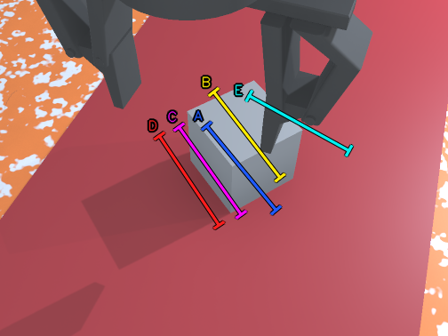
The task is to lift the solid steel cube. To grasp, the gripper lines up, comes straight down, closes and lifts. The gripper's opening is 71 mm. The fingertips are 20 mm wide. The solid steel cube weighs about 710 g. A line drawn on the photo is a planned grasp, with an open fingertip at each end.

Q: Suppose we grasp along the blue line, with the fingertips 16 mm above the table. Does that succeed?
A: Yes
